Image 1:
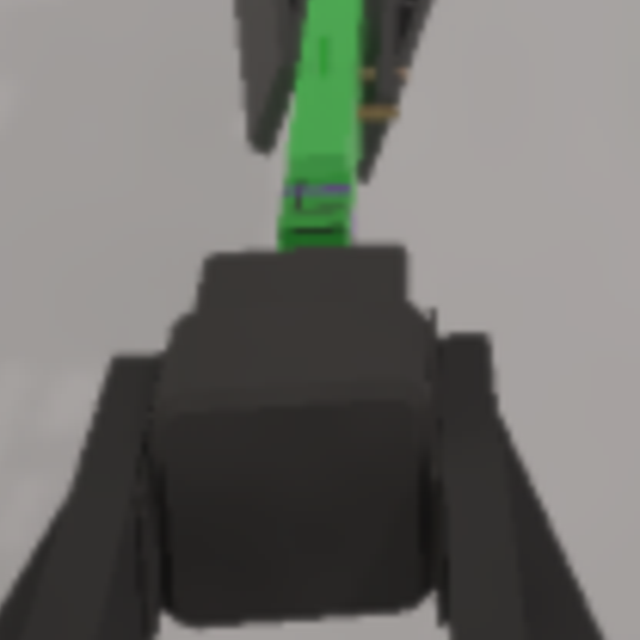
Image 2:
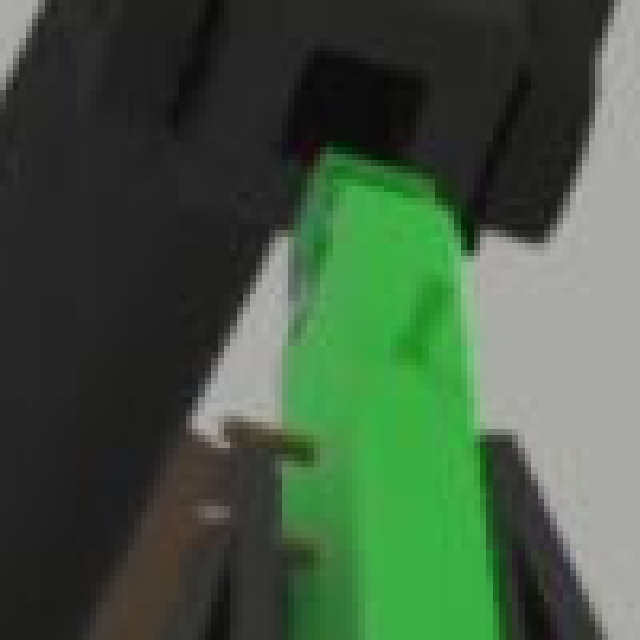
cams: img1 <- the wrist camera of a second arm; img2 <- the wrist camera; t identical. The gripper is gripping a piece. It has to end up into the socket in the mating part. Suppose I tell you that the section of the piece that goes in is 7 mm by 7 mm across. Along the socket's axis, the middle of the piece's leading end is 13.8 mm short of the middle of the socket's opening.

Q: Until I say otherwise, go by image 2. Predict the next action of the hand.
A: It's lined up and straight, so guide it straight in.
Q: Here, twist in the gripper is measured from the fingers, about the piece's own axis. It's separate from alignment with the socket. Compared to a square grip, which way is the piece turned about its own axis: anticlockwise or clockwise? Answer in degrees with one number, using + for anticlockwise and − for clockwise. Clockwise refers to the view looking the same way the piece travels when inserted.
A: -21
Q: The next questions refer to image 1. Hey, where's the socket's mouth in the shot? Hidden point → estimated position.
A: [309, 335]
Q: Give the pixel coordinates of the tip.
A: [313, 257]
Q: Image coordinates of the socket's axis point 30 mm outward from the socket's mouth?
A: [322, 175]
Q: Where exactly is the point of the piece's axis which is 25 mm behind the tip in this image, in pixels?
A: [326, 140]
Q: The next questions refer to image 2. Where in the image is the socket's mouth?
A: [351, 118]
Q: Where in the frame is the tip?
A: [361, 215]
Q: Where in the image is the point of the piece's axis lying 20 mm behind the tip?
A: [368, 369]
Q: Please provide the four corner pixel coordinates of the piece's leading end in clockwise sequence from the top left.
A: [323, 147], [435, 180], [398, 282], [286, 250]
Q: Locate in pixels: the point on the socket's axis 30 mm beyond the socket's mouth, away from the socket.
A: [368, 331]
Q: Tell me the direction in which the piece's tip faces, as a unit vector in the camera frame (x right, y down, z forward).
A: [-0.03, -0.31, 0.95]
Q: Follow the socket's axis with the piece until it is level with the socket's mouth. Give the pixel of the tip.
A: [354, 124]
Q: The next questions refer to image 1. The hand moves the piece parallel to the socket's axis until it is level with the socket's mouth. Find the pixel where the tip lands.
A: [306, 338]
